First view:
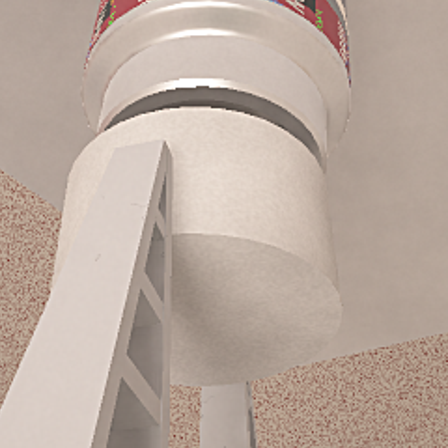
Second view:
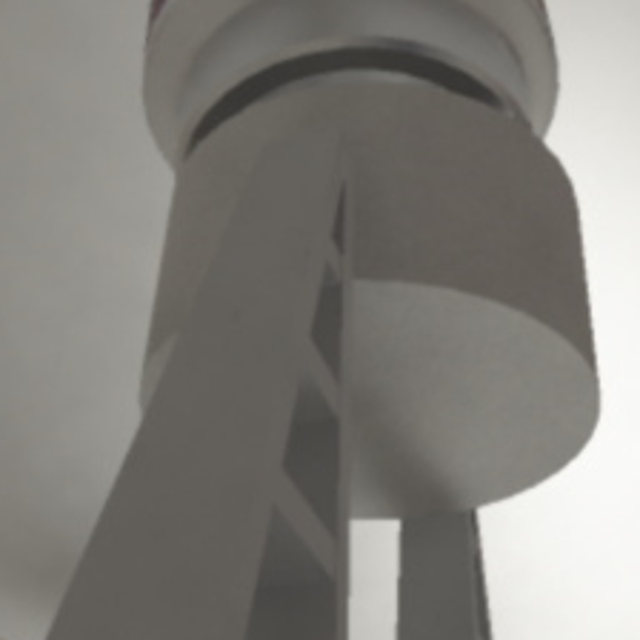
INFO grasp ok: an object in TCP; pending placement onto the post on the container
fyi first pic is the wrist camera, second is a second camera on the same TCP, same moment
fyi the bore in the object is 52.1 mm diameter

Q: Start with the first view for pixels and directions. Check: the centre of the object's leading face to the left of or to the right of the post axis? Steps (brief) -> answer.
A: Leading end at (196, 202), post at (209, 169)
Gap along the axis ≈ 9.1 mm
Pushed straight on, it lands at (200, 170)
Its miss has a component of 9.1 px to the left
Scale that way ≈ 4.51 px/mm
Offset = 9.1 / 4.51 = 2.0 mm
Answer: left
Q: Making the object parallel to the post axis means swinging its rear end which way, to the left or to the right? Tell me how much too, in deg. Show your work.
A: Leading end at (196, 202)
20 mm back along its center line: (195, 280)
If it were straight, that would be at (188, 282)
The difference has a component of 6.8 px to the right
At about 5.04 px/mm, that's 6.8 / 5.04 = 1.3 mm
Its rear end leans asin(1.3 / 20) = 4° that way, so its leading end points to the left
Answer: 4° left
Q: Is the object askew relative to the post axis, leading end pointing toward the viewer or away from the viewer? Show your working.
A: If it were straight, the object would be seen about 53° from end-on
It's seen about 50° from end-on
Its rear end leans 53 - 50 = 3° toward the viewer, so its leading end points away from the viewer
Answer: away
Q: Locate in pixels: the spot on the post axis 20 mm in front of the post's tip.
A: (202, 243)
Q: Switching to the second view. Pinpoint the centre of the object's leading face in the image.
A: (375, 231)
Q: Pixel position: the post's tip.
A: (357, 187)
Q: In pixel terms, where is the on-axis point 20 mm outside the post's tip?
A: (363, 295)
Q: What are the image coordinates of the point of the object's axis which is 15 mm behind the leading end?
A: (373, 320)
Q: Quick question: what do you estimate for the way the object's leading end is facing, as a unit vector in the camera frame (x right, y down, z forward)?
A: [0.01, -0.80, 0.60]
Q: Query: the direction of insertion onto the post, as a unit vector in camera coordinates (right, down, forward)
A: [-0.06, -0.77, 0.64]
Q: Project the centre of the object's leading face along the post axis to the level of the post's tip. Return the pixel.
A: (372, 183)
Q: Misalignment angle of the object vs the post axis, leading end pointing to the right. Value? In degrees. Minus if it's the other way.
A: 4
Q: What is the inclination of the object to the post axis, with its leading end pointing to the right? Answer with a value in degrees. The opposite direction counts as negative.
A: 4
